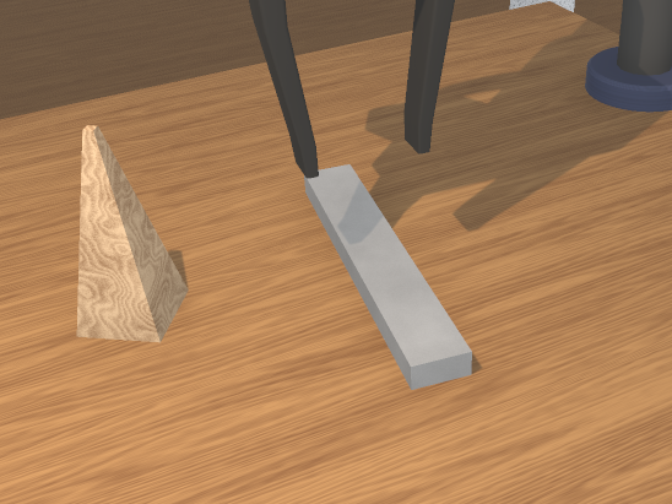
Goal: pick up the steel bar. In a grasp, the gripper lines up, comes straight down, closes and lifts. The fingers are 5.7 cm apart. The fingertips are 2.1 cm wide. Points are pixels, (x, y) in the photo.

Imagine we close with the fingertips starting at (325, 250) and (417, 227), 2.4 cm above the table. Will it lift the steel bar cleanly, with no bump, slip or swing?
No
